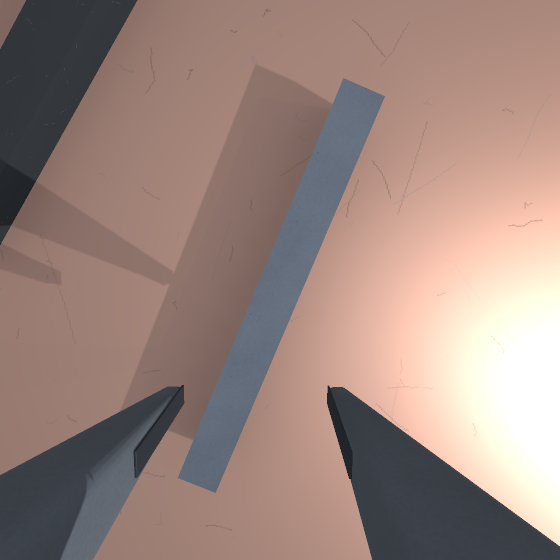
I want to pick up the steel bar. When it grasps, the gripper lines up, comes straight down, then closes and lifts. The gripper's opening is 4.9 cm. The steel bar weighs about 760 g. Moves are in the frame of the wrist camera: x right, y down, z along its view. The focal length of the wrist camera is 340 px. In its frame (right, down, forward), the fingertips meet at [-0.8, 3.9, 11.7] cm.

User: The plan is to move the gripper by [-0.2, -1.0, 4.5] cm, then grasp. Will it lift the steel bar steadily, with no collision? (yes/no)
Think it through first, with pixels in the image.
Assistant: Open fingertips: [206, 341] and [309, 342]
Their height above the table: 1.3 cm
Way in: clear.
The fingers overlap it by 1.7 cm from their tips.
Width at the pads: 2.1 cm
Once gripped, the pads press on it about 20° from head-on.
Weight: about 760 g
Center of mass: [276, 292], 2.6 cm horizontally from the middle of where it's gripped
That's more twist than the pads can resist.
Answer: no
